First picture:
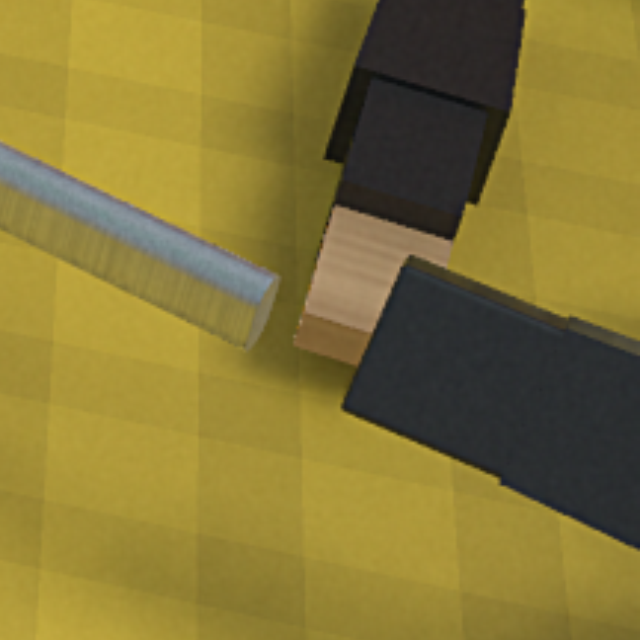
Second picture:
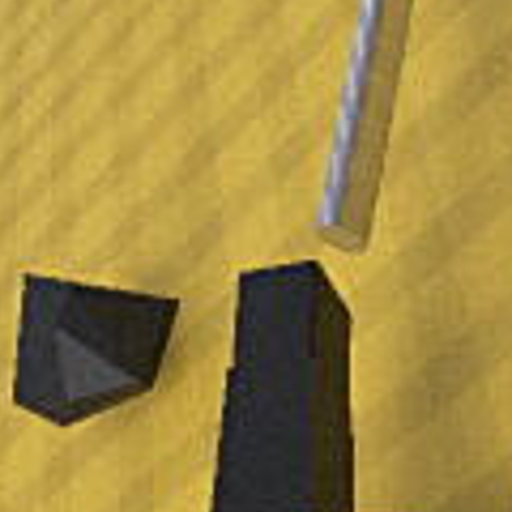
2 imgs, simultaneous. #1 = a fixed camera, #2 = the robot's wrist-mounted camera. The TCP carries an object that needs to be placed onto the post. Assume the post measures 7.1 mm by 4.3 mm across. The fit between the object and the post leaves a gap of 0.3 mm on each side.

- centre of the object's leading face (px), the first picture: (374, 330)
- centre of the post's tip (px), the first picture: (262, 313)
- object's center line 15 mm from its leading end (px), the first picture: (564, 410)
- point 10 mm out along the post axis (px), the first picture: (379, 371)
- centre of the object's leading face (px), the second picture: (295, 292)
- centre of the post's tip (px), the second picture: (341, 239)
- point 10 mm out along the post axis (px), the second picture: (327, 314)
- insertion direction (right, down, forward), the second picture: [0.21, -0.86, 0.46]
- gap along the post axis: 8.8 mm
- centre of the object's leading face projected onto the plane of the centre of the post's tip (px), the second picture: (309, 227)
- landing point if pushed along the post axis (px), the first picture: (269, 280)
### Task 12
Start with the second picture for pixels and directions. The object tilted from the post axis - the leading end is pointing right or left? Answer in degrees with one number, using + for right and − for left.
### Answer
-8
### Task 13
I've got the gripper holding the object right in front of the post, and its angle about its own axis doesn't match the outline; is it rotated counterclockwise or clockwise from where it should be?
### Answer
It's rotated 29° clockwise from where it should be.
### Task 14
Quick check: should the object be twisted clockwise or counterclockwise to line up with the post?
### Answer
counterclockwise
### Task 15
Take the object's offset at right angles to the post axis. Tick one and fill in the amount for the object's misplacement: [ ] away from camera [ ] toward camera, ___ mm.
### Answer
Toward camera, 1.5 mm
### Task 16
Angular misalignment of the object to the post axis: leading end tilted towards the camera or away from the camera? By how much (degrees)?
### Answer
away, 6°
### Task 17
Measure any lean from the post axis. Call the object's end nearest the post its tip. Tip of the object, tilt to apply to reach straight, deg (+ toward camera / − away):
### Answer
6°
